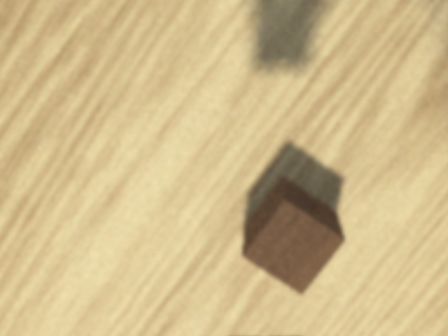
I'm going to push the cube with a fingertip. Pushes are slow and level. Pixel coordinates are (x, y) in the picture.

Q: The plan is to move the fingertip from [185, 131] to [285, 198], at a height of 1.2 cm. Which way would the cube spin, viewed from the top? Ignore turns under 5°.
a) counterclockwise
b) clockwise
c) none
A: b
